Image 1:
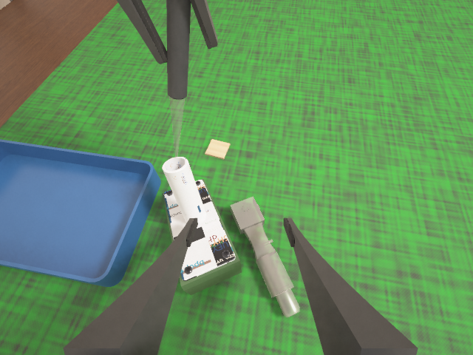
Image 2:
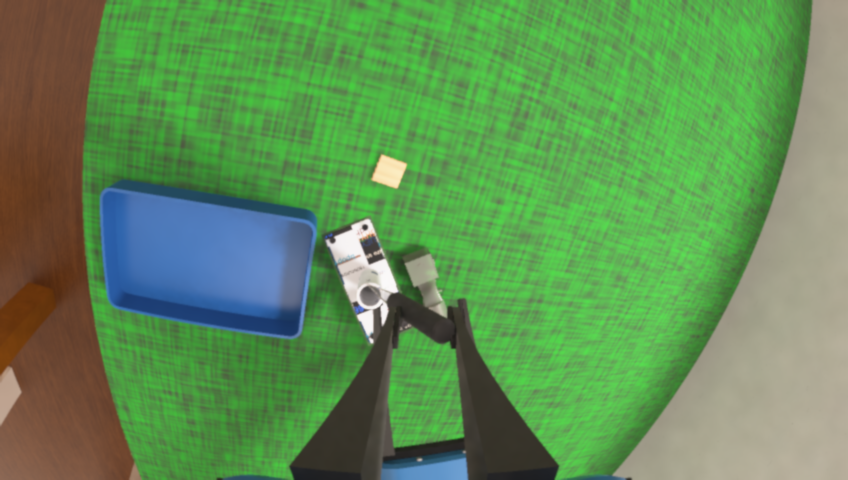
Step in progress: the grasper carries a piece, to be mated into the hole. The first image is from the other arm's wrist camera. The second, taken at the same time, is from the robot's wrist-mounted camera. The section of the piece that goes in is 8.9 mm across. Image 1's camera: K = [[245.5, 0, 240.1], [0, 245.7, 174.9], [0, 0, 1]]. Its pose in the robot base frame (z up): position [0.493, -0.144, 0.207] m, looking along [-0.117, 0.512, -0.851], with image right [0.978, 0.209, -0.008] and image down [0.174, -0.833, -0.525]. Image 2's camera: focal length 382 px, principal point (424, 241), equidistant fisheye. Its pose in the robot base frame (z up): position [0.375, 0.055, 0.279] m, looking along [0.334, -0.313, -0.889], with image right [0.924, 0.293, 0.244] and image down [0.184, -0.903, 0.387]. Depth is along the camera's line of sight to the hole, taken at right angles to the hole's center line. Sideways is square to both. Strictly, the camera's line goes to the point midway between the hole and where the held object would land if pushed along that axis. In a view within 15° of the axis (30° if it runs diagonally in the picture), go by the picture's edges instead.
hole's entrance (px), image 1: (174, 164)
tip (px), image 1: (176, 156)
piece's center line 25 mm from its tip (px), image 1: (176, 124)
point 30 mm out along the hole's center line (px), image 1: (159, 124)
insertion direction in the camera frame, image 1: [0.14, 0.75, 0.64]
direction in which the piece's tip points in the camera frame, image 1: [-0.18, 0.74, 0.64]
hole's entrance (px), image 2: (370, 296)
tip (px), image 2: (369, 285)
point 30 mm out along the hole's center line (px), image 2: (369, 308)
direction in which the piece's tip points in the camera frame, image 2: [-0.44, -0.09, 0.89]
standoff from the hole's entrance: 1 mm
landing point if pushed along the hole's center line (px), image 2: (369, 285)
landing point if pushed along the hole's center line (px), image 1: (176, 157)
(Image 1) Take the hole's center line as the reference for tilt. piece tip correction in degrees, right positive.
16.6
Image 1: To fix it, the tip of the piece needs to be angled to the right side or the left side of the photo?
It needs to be angled to the right side.
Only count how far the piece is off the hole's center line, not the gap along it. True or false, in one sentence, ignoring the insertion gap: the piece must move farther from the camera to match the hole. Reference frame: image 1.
False, it must not move farther from the camera.
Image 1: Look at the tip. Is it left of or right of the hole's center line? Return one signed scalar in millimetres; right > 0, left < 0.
3
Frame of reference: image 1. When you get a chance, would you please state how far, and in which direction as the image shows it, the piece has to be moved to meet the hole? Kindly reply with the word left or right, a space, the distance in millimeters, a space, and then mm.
left 3 mm
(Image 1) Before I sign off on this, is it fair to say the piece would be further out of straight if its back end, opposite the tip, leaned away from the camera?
No
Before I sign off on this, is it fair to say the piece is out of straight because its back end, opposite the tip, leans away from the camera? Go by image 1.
No
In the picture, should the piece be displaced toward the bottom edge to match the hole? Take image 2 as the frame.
Yes
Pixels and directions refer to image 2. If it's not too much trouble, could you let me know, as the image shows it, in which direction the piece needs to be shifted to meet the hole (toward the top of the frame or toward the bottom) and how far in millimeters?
Toward the bottom of the frame, 7 mm
